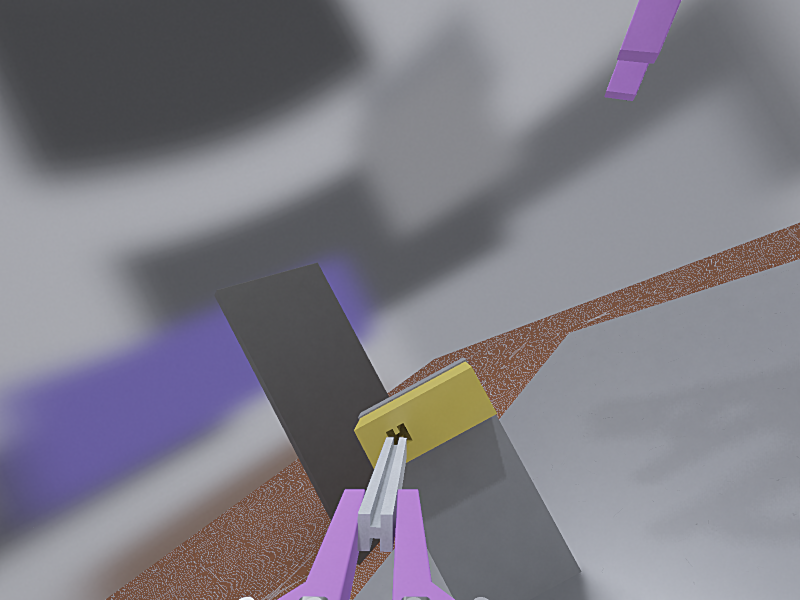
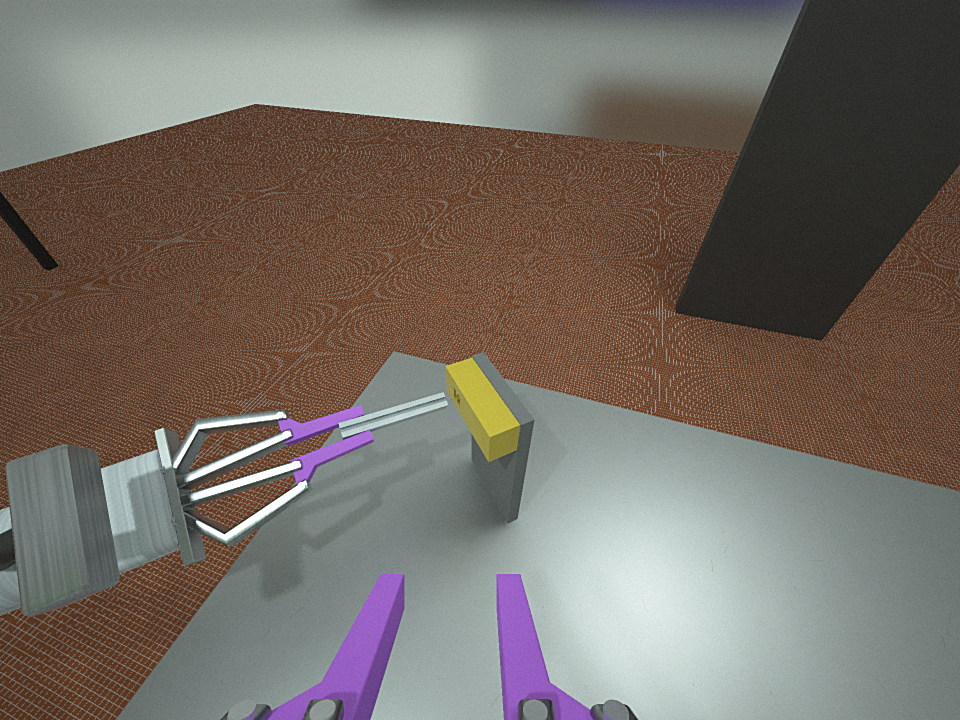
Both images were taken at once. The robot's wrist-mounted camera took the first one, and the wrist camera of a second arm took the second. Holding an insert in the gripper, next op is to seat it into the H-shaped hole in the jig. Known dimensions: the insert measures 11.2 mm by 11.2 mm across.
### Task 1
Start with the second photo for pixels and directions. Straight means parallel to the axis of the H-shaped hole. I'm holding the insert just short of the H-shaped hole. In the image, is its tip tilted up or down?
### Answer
Down

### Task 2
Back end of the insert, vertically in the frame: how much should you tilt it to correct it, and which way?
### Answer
3°, down

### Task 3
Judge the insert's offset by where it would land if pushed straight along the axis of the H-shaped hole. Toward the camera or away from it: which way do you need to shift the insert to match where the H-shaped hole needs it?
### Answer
Toward

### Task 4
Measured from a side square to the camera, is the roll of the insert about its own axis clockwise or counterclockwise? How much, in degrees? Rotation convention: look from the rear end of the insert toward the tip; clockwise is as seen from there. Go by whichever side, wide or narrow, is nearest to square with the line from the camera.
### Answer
Unclear from this view: somewhere between 18 degrees clockwise and 16 degrees counterclockwise. I'd look again from closer, or from another side.

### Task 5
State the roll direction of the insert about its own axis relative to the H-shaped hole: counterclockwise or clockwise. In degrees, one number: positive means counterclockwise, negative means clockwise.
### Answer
-28

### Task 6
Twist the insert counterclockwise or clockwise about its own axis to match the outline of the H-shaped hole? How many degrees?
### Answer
Counterclockwise, 28 degrees

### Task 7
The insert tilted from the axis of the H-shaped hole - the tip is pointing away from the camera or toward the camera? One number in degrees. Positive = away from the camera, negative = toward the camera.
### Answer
+3

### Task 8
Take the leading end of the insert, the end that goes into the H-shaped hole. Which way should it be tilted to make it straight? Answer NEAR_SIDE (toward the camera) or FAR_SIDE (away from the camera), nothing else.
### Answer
NEAR_SIDE
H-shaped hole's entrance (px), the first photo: [399, 436]
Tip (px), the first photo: [396, 447]
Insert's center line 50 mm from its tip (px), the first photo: [386, 487]
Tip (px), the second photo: [444, 400]
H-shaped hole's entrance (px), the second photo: [456, 396]
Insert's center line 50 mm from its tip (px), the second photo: [383, 418]
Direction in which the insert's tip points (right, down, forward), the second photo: [0.89, -0.24, 0.38]
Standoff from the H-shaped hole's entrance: 9.8 mm
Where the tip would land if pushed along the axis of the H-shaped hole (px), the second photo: [455, 396]
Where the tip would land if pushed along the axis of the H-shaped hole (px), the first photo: [397, 441]
